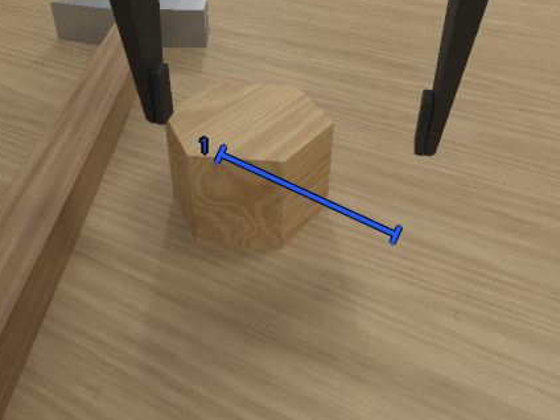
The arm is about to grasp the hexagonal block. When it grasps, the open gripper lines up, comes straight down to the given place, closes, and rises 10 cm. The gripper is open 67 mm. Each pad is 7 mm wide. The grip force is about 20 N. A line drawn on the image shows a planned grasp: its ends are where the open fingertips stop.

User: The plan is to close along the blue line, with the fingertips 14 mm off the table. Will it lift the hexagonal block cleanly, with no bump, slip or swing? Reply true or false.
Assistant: false
